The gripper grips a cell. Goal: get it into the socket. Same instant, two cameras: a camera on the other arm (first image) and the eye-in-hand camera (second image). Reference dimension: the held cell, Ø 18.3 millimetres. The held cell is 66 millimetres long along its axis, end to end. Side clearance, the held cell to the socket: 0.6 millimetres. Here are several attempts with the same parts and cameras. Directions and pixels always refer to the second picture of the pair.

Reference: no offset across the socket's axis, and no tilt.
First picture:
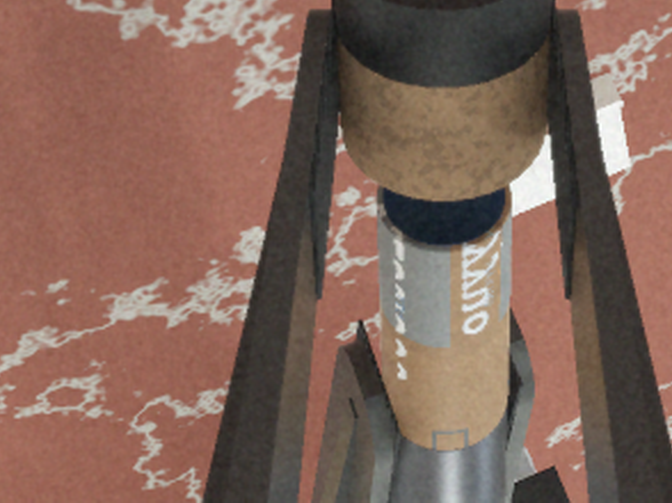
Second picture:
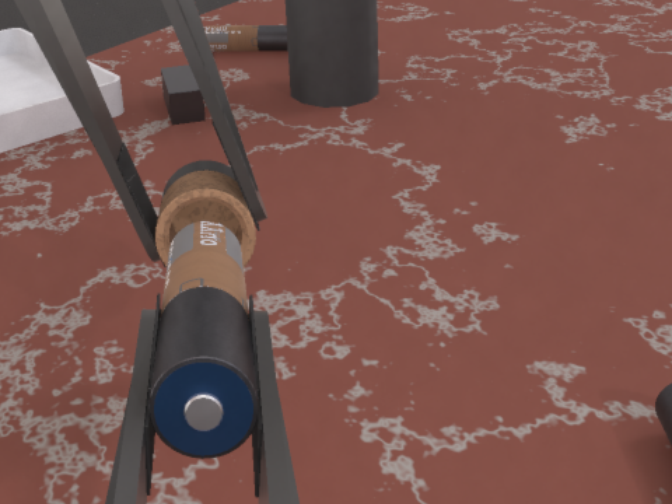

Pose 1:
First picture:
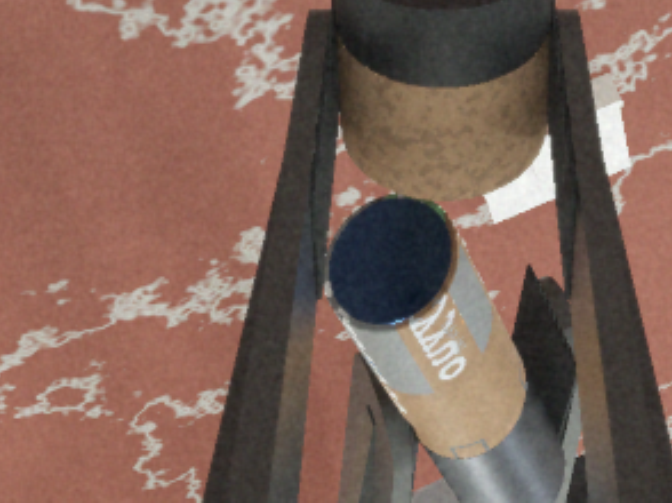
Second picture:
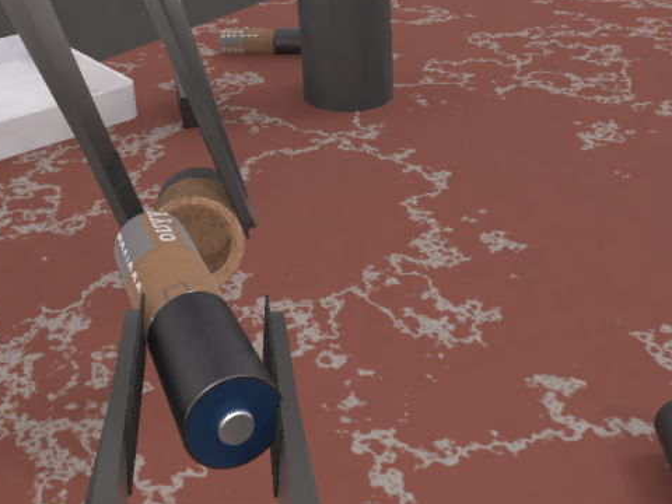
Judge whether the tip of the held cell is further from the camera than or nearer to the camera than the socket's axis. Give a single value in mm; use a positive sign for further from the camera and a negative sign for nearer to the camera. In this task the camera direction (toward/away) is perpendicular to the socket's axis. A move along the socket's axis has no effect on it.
-3.1
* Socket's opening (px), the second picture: (194, 245)

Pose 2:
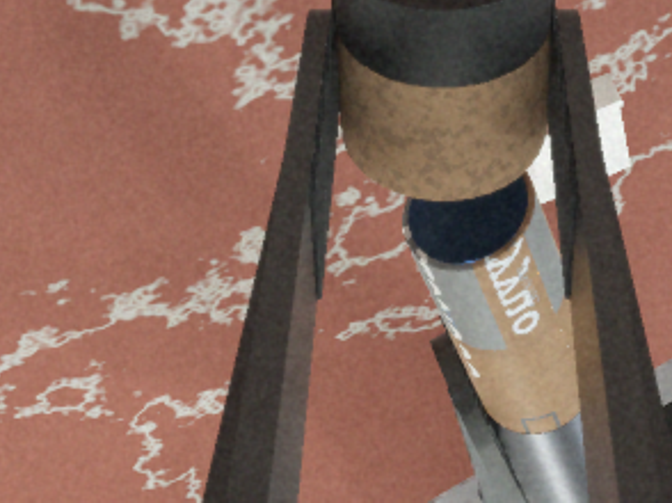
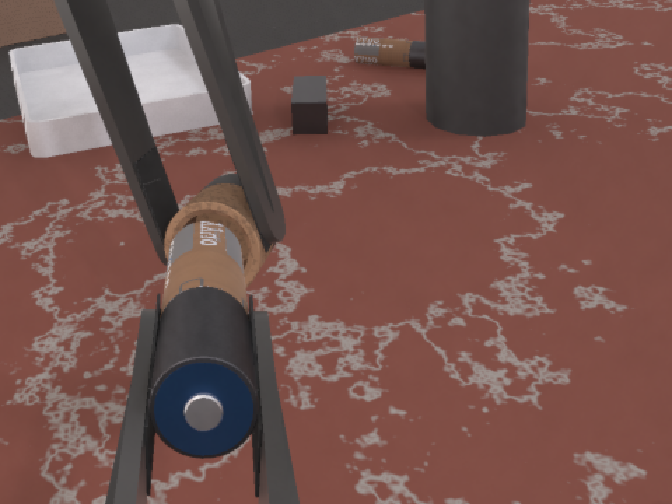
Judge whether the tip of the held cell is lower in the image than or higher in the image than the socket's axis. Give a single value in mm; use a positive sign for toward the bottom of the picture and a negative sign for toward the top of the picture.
-3.3
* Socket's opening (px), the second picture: (211, 250)

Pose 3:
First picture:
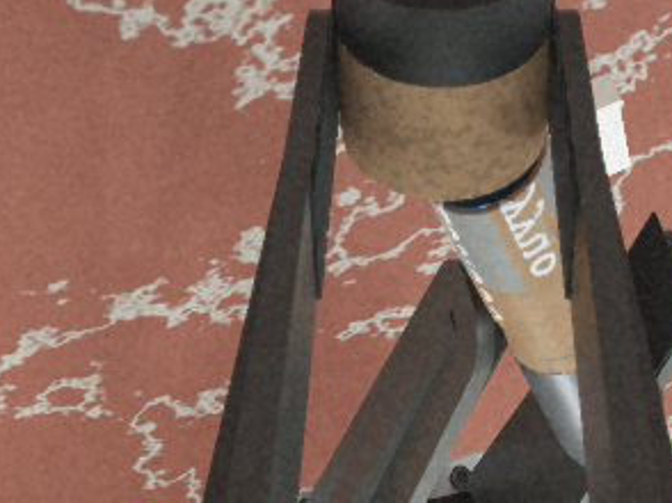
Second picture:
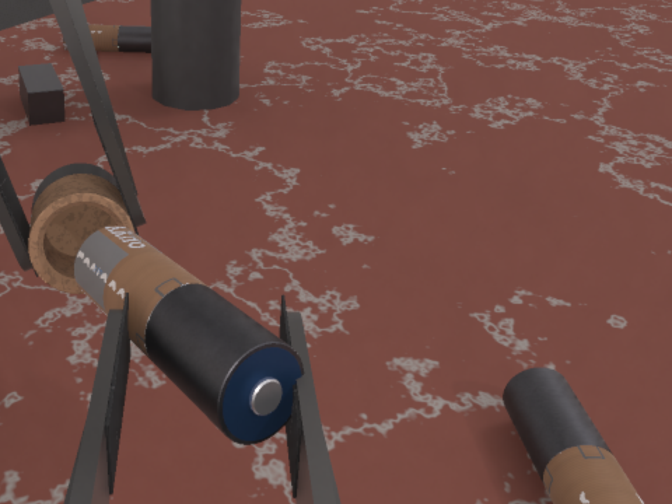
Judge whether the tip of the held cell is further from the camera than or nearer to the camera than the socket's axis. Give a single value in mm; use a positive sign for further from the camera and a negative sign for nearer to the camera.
2.2
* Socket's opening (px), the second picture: (82, 244)

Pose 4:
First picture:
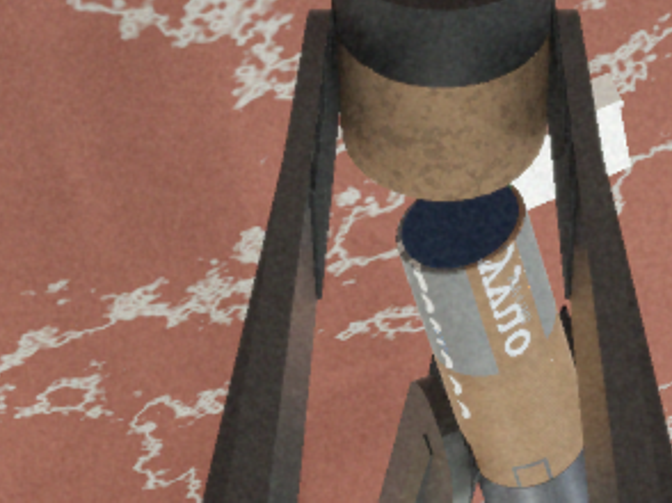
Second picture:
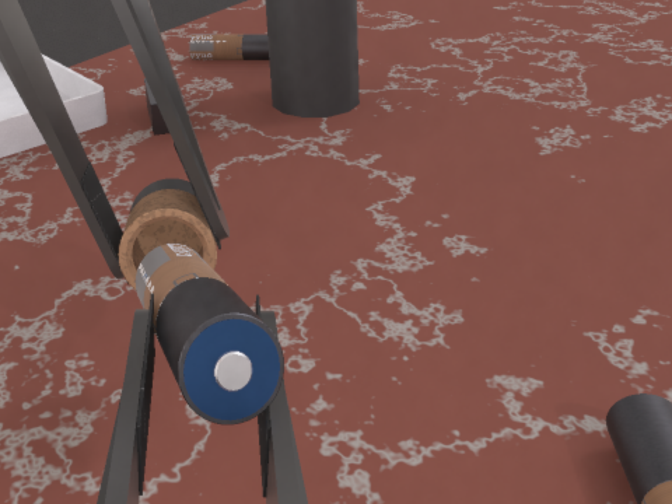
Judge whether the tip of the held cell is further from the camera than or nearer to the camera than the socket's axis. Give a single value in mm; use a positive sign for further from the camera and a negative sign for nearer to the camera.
-1.0
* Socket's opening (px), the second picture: (167, 256)
